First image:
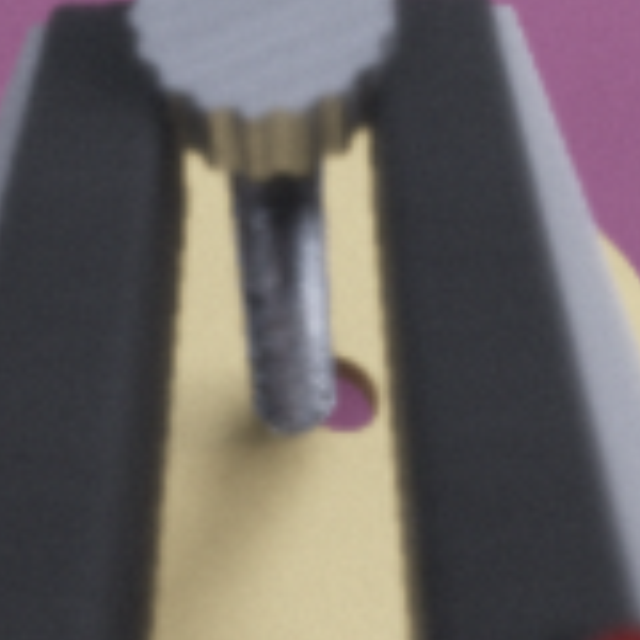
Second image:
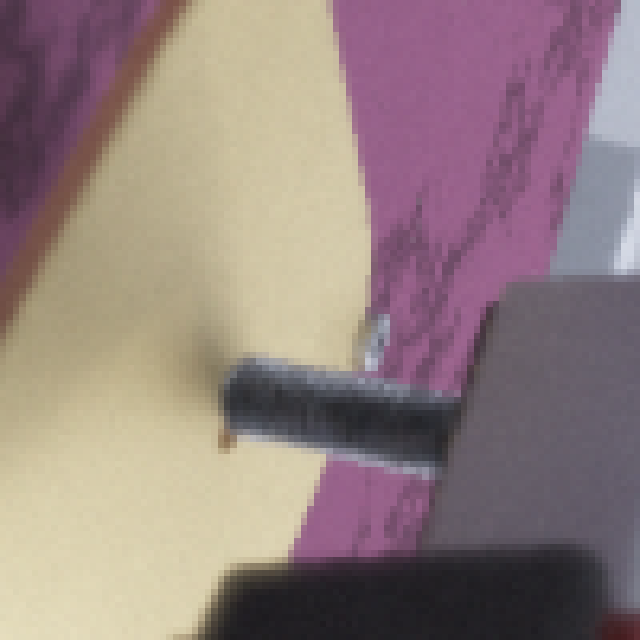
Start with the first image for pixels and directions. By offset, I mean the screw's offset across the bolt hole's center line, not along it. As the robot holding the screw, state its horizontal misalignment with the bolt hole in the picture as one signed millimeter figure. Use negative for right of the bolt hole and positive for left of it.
+2.8 mm
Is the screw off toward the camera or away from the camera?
toward the camera
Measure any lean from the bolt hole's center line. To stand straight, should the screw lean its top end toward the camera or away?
away
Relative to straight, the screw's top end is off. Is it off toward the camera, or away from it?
toward
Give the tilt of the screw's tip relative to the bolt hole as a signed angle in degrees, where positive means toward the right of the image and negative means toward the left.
+11°
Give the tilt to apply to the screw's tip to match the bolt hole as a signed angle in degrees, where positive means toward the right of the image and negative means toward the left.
-11°
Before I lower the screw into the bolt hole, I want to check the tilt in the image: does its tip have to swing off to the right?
No
